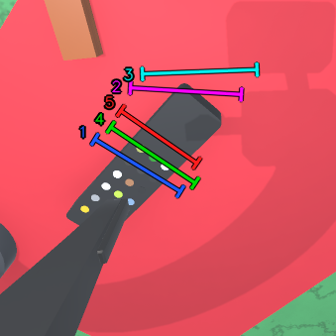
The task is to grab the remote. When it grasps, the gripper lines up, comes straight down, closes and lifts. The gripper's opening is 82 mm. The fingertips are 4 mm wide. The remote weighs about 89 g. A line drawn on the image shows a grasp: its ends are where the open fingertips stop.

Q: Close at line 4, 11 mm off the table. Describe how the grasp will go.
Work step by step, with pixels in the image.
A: Open fingertips: (110, 127) and (195, 183)
Way in: clear.
The fingers overlap it by 6 mm from their tips.
Width at the pads: 41 mm
Once gripped, the pads press on it head-on.
Weight: about 89 g
Center of mass: (141, 167), 18 mm horizontally from the middle of where it's gripped
The pads can hold that.
Answer: It's held firmly, and lifts cleanly.
